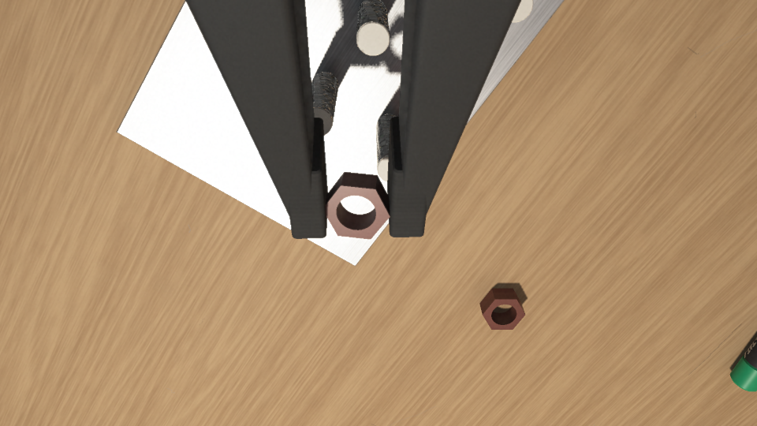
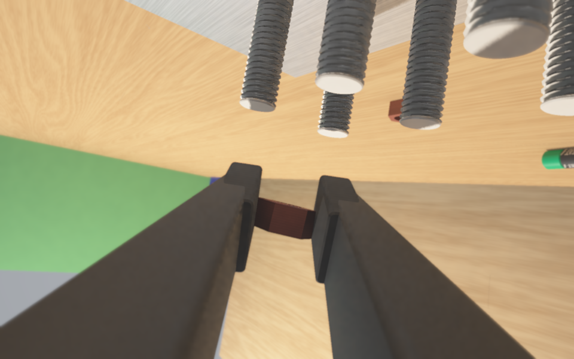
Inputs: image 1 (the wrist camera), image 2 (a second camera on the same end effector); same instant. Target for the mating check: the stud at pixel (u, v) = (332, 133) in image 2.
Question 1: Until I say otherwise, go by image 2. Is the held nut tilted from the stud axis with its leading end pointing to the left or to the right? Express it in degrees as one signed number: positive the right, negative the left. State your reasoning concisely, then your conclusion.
Leading end at (288, 204)
10 mm back along its center line: (280, 237)
If it were straight, that would be at (282, 237)
The difference has a component of 2.7 px to the left
At about 3.38 px/mm, that's 2.7 / 3.38 = 0.8 mm
Its rear end leans asin(0.8 / 10) = 5° that way, so its leading end points to the right
So: 5
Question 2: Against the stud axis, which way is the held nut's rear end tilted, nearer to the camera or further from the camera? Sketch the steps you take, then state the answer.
If it were straight, the held nut would be seen about 89° from end-on
It's seen about 91° from end-on
Its rear end leans 91 - 89 = 2° further from the camera, so its leading end points nearer to the camera
So: further
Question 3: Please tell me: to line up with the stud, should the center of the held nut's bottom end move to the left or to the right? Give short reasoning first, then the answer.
Leading end at (288, 204), stud at (332, 133)
Gap along the axis ≈ 23.7 mm
Pushed straight on, it lands at (301, 126)
Its miss has a component of 32.3 px to the left
Scale that way ≈ 3.27 px/mm
Offset = 32.3 / 3.27 = 9.9 mm
So: right
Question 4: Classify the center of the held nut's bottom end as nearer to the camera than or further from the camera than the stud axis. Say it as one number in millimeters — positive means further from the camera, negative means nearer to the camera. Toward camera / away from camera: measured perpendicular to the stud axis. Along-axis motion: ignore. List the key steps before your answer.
Image 2: leading end at (288, 204), stud at (332, 133)
Image 1: leading end at (359, 197), stud at (392, 169)
Let g be the gap along the axis, d the offset away from image 2's camera, and s the offset to the right in image 2
s ≈ -9.9 mm
In image 2 it looks 22.3 mm out along the axis: 0.97 g + 0.23 d + 0.01 s = 22.3
In image 1 it looks 7.2 mm out along the axis: 0.41 g + 0.91 d - 0.02 s = 7.2
Solving: g = 23.8 mm, d = -3.0 mm
So: -3.0
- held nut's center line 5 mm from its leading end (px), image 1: (357, 206)
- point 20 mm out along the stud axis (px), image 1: (394, 198)
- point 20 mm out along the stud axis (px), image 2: (322, 197)
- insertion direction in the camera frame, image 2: [0.16, -0.98, 0.09]
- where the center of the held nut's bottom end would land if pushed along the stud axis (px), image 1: (360, 163)
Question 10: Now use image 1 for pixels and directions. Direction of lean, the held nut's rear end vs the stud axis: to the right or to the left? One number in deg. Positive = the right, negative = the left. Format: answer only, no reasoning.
-4
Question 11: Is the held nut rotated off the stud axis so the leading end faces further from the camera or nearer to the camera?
nearer
